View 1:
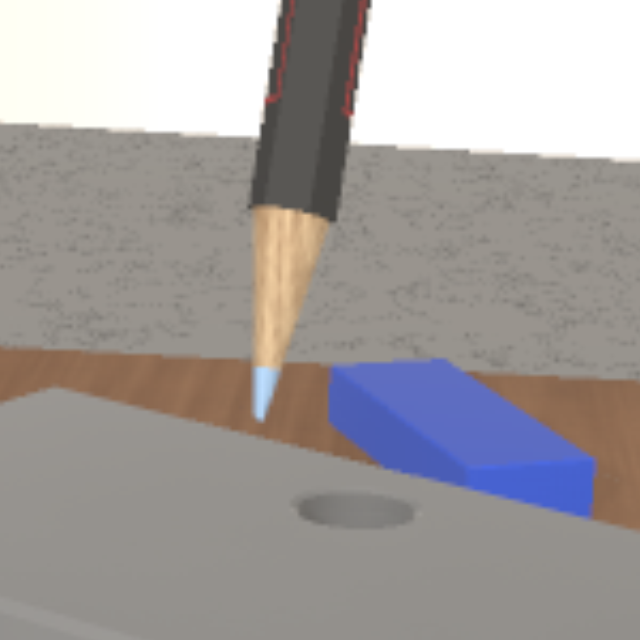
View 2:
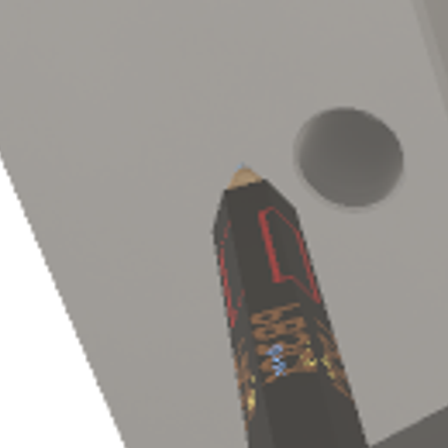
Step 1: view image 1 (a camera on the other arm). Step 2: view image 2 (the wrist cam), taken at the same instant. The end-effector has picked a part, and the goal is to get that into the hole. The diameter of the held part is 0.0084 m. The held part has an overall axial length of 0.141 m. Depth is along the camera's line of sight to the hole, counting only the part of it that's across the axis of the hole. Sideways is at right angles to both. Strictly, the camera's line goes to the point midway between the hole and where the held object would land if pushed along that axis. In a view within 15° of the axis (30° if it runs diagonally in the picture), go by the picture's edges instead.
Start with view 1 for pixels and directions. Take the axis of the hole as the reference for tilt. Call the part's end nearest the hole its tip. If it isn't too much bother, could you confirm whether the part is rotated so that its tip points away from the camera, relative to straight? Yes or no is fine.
No
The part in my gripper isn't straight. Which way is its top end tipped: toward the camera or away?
Away from the camera.
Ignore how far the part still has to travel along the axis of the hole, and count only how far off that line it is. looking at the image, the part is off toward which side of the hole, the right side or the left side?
the left side
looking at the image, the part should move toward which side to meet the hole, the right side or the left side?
the right side
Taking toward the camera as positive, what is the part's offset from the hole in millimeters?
3.6 mm
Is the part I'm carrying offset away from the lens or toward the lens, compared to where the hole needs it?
It's offset toward the lens.
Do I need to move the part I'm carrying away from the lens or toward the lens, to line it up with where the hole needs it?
I need to move it away from the lens.
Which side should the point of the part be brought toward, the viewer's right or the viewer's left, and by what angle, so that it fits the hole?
The viewer's right, 7.4°
